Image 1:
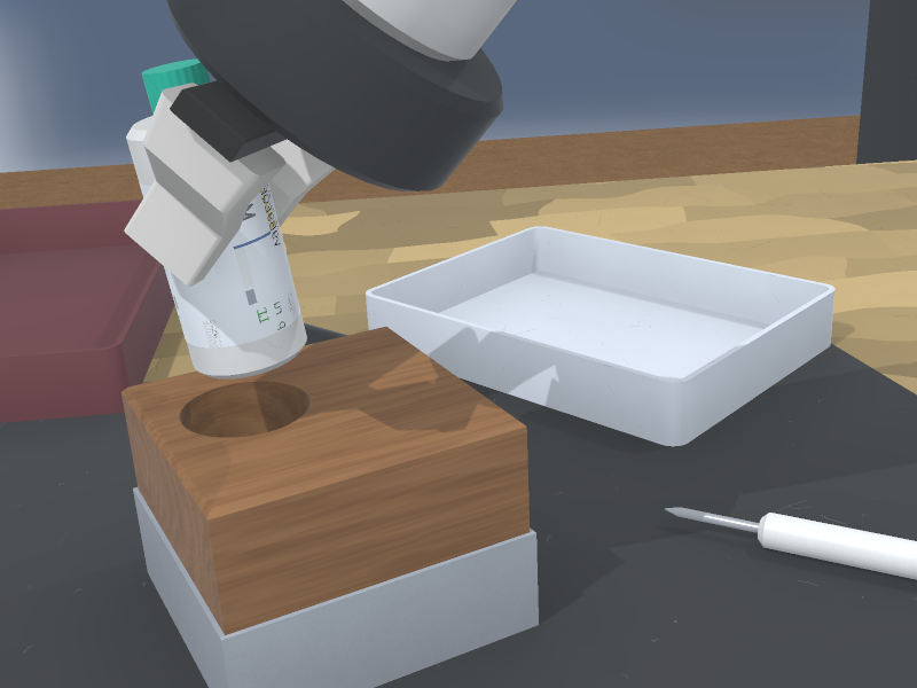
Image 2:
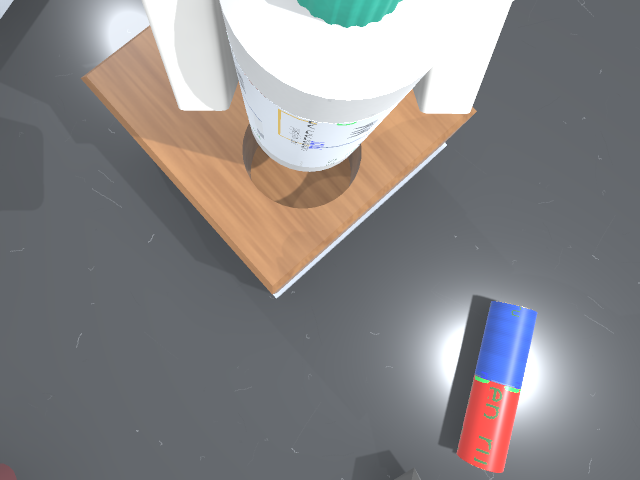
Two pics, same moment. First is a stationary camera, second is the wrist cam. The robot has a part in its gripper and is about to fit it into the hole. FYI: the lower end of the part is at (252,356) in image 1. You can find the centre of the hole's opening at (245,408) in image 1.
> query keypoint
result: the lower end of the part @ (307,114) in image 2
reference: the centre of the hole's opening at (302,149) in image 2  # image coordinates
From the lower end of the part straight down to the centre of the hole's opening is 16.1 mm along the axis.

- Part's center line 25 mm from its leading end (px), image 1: (228,270)
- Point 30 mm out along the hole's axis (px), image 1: (231,306)
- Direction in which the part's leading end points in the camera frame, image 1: [0.18, 0.91, 0.39]
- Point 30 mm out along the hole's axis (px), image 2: (304,109)
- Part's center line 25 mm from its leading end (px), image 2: (316,81)
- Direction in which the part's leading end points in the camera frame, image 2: [-0.10, -0.02, 1.00]
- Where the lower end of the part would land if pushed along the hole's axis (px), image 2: (306,135)
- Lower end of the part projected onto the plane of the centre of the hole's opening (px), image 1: (259,410)

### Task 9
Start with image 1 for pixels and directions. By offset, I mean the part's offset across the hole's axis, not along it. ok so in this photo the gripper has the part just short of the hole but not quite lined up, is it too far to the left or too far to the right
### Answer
too far to the right

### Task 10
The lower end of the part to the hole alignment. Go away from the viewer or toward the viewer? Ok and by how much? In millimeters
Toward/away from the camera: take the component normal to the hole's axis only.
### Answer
3 mm away

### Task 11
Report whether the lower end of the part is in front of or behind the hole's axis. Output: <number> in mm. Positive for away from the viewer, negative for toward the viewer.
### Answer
-3

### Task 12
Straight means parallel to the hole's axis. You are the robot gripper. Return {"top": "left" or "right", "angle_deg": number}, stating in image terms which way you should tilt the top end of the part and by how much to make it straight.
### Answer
{"top": "right", "angle_deg": 7}

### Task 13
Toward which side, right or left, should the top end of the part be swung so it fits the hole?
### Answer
right

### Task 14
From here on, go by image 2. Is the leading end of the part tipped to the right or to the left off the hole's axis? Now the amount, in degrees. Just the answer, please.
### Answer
3° left

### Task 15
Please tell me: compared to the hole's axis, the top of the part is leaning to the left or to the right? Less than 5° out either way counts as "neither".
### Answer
neither
